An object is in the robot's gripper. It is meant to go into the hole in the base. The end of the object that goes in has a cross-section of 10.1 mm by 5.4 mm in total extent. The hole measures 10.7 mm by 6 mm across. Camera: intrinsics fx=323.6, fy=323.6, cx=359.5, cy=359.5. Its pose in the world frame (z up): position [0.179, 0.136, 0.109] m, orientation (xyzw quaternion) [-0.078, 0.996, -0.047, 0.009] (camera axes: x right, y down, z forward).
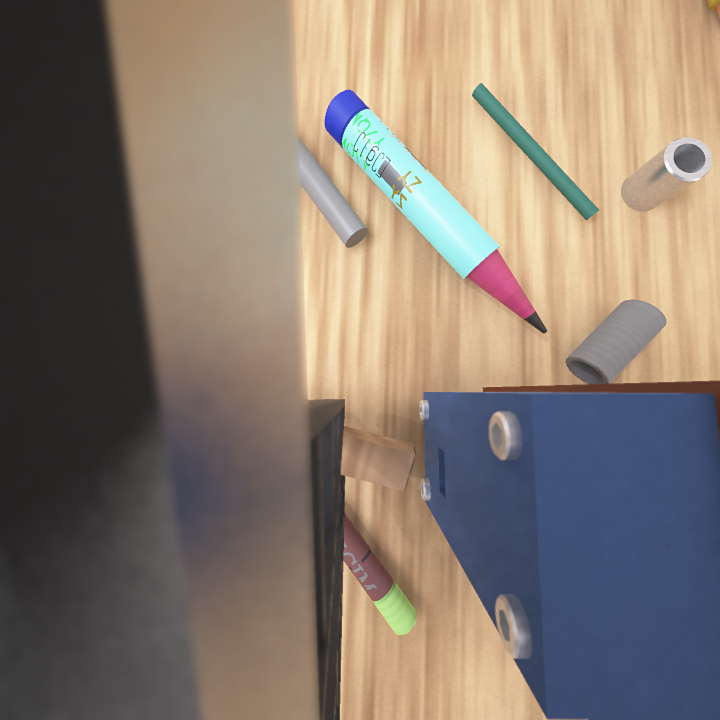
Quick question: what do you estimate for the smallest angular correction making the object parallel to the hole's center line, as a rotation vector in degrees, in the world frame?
[0, 0, 14]
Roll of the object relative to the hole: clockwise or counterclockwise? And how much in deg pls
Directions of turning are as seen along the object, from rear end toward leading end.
17 degrees clockwise
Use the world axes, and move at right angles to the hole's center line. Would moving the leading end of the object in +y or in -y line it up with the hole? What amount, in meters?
0.001 m +y
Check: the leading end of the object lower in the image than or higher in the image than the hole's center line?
Higher
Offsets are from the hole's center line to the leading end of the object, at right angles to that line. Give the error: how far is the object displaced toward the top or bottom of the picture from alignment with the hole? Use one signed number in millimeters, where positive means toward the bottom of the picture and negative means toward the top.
-1 mm
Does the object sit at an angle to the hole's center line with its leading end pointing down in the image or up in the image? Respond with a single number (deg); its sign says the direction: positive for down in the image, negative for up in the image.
14
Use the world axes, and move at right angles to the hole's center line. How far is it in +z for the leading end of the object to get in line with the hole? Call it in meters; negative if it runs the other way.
0.000
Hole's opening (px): (441,472)
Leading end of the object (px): (410,467)
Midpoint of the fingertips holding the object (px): (335,436)
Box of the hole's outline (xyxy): [438, 447, 445, 498]
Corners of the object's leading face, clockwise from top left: (414,446), (416,455), (405,489), (404,478)
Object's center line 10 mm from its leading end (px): (370,457)
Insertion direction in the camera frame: [1.00, 0.00, -0.01]
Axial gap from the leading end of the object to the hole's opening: 0.008 m
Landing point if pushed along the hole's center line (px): (441,467)
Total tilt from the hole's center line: 14 degrees
